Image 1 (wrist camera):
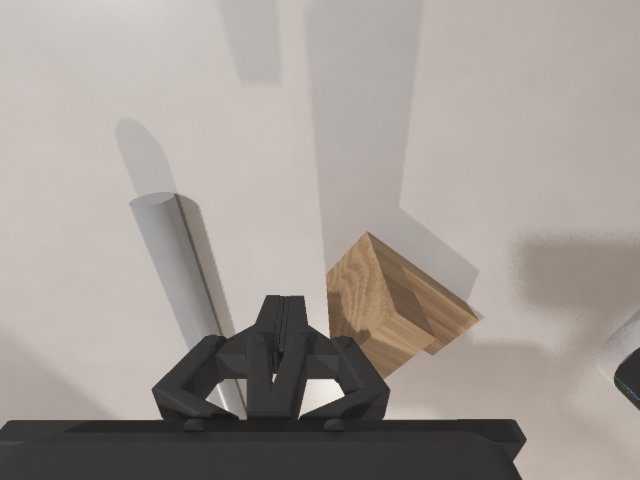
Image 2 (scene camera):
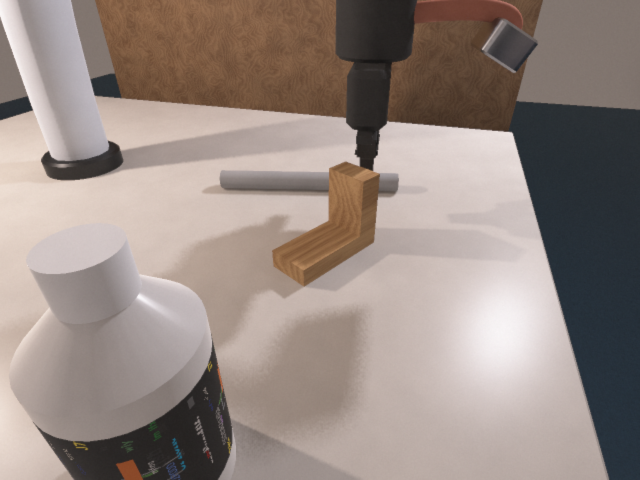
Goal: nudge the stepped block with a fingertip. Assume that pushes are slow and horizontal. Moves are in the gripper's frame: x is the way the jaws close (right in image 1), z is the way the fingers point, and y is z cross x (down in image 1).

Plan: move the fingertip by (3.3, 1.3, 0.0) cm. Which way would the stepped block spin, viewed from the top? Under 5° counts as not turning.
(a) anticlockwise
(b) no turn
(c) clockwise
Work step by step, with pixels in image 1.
The push goes from (285, 306) to (359, 328).
In image 1, it goes mostly right.
The center of mass is at (390, 302). Projected to the push's height, it's at (404, 340).
The push's line passes through the center of mass.
Pushing right, through the center of mass, slides it with almost no turn.
Answer: b

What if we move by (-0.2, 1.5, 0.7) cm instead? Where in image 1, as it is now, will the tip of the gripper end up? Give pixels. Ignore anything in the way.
(284, 321)

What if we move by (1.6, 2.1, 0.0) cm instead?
(319, 341)

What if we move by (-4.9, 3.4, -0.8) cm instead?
(178, 374)

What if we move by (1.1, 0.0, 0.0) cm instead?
(311, 306)

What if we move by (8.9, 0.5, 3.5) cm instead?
(452, 272)

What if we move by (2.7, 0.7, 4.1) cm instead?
(340, 268)
